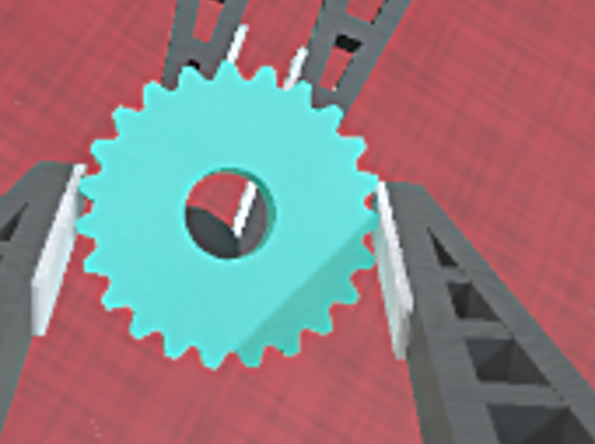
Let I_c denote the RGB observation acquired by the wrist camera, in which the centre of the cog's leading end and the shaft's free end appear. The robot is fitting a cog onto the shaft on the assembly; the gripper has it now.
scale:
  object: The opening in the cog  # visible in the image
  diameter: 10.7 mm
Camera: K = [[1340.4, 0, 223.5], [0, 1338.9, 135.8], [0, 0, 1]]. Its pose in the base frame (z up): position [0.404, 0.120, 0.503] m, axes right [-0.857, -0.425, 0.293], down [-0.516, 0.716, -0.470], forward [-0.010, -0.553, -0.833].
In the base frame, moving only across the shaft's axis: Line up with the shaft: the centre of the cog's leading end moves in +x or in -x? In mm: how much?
0 mm
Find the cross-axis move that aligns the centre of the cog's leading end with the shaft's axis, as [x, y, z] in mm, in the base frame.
[-0.5, 4.1, -2.1]
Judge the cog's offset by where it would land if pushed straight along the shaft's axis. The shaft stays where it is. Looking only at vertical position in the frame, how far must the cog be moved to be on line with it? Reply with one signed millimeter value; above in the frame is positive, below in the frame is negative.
-4 mm
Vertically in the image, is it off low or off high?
High
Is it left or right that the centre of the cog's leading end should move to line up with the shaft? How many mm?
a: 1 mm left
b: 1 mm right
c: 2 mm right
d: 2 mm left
d
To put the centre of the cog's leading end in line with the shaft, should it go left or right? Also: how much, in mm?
Left, 2 mm
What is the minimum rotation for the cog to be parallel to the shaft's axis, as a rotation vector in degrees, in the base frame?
[0, 0, 0]
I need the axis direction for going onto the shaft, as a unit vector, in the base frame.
[0.00, -0.45, -0.89]
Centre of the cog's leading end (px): [224, 216]
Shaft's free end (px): [203, 252]
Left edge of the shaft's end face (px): [165, 252]
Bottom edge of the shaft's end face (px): [203, 290]
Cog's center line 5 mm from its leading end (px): [227, 215]
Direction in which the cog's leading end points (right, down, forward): [-0.07, 0.10, 0.99]
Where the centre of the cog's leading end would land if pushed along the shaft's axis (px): [218, 219]
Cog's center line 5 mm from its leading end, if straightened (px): [227, 215]
